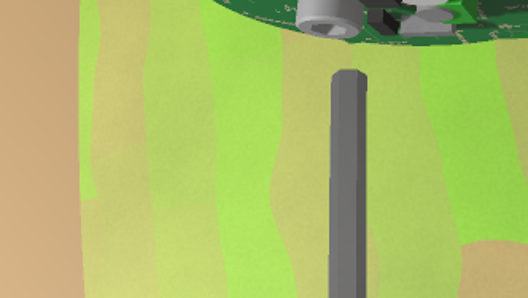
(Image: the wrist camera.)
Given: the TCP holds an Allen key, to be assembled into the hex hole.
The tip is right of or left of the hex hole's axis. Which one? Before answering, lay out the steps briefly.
Tip at (349, 73), hex hole at (328, 29)
Gap along the axis ≈ 5.7 mm
Pushed straight in, it lands at (353, 34)
Its miss has a component of 25.2 px right
Scale that way ≈ 7.2 px/mm
Offset = 25.2 / 7.2 = 3.5 mm
So: Right

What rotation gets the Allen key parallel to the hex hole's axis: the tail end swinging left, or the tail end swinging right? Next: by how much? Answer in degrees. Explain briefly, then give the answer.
Tip at (349, 73)
30 mm back along its center line: (347, 293)
If it were straight, that would be at (328, 293)
The difference has a component of 17.9 px right
At about 7.6 px/mm, that's 17.9 / 7.6 = 2.4 mm
Its tail end leans asin(2.4 / 30) = 5° that way, so its tip points left
So: Left, 5 degrees

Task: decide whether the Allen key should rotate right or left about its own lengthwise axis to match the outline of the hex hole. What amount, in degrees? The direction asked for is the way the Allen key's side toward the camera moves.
Left, 22 degrees

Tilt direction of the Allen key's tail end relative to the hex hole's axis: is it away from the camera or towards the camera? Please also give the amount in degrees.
Towards, 6 degrees

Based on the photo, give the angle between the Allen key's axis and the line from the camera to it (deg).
70 degrees

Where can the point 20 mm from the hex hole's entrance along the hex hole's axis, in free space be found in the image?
(313, 173)

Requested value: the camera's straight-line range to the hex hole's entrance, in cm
11.1 cm

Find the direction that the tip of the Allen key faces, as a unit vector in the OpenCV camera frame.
[-0.01, -0.98, 0.22]

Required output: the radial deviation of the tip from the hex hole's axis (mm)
3.7 mm
